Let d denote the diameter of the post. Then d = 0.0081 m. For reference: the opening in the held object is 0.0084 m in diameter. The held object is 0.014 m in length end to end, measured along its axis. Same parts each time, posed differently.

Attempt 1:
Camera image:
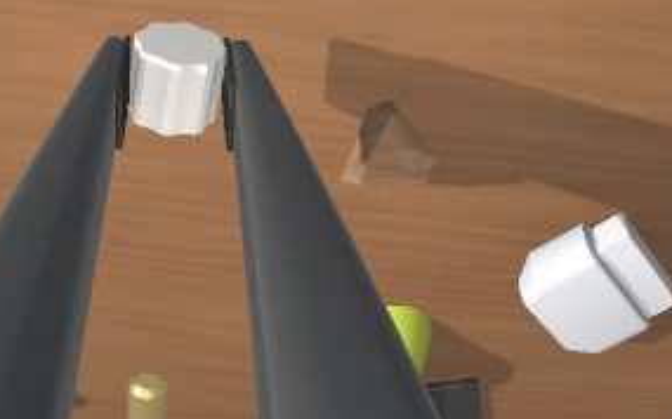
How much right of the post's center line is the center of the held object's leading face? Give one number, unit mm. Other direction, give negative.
3.1
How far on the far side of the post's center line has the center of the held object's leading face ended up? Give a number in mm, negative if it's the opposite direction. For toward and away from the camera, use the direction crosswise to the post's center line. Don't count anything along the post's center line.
2.2
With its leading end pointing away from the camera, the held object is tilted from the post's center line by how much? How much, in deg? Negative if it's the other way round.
5.7
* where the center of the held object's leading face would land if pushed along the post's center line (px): (162, 374)

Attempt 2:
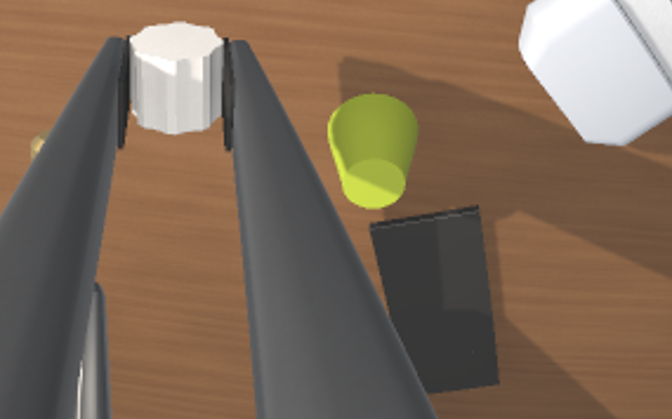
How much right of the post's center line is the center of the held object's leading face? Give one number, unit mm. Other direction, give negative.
21.4
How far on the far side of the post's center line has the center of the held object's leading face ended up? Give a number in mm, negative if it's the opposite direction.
7.6
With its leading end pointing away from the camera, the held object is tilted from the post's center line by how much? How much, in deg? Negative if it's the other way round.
3.9
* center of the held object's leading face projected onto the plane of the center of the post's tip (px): (176, 116)

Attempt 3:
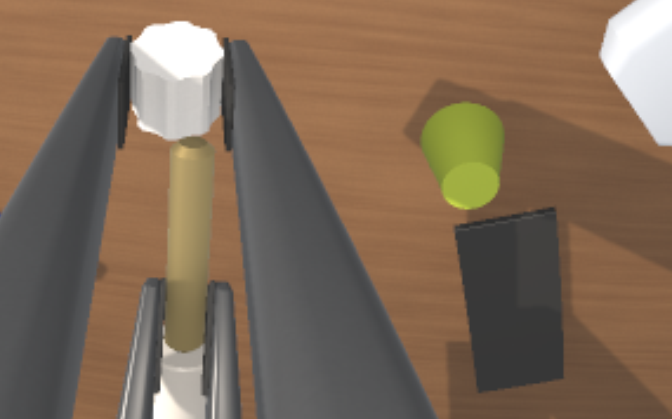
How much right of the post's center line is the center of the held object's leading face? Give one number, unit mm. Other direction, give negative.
-3.2
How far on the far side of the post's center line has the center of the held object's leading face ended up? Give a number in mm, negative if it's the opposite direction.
2.7
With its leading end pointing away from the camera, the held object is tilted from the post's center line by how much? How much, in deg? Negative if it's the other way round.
20.3
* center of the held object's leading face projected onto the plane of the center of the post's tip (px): (175, 135)

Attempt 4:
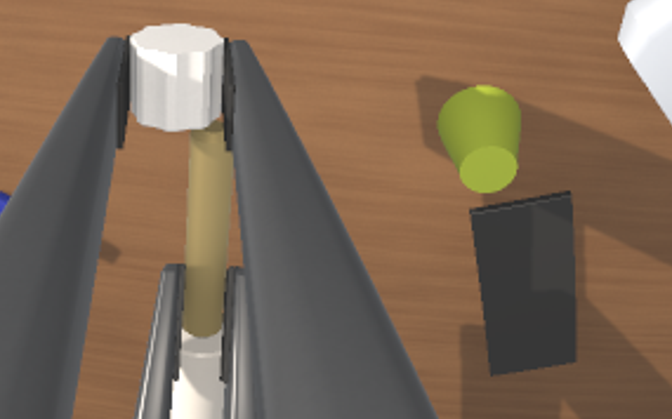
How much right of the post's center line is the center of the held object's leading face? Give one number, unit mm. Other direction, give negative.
-6.8
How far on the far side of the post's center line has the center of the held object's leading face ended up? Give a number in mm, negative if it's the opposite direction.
0.2
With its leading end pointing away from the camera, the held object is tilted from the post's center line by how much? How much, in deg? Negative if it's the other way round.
-0.8
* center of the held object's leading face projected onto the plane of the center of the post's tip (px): (175, 124)

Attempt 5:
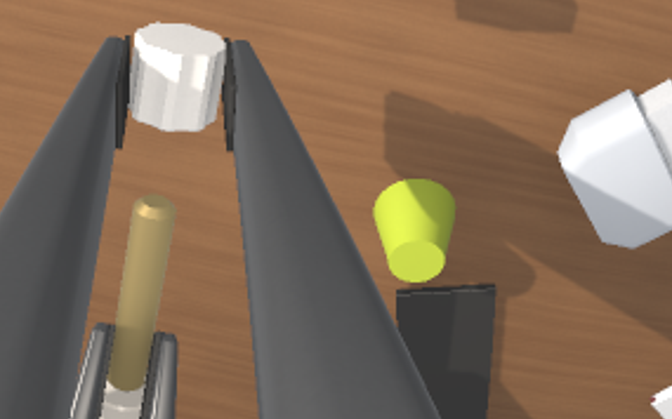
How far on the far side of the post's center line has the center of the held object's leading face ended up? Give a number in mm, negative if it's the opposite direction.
0.1
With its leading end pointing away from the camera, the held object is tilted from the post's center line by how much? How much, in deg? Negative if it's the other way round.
0.0
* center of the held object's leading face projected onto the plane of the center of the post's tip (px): (156, 201)
